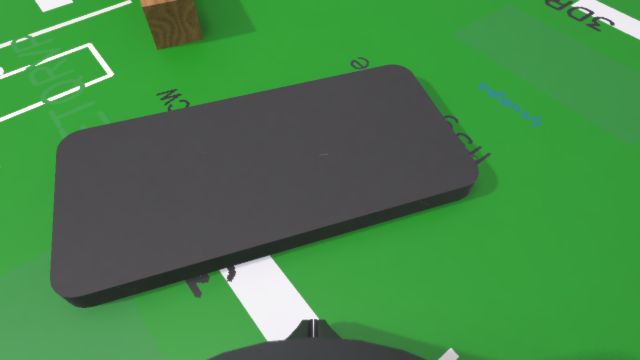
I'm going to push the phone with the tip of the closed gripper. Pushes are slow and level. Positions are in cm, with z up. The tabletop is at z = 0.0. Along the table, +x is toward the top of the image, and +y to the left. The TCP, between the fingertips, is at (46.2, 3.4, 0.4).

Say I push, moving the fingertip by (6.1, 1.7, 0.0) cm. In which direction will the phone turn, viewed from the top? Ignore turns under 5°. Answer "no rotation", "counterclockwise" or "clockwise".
no rotation
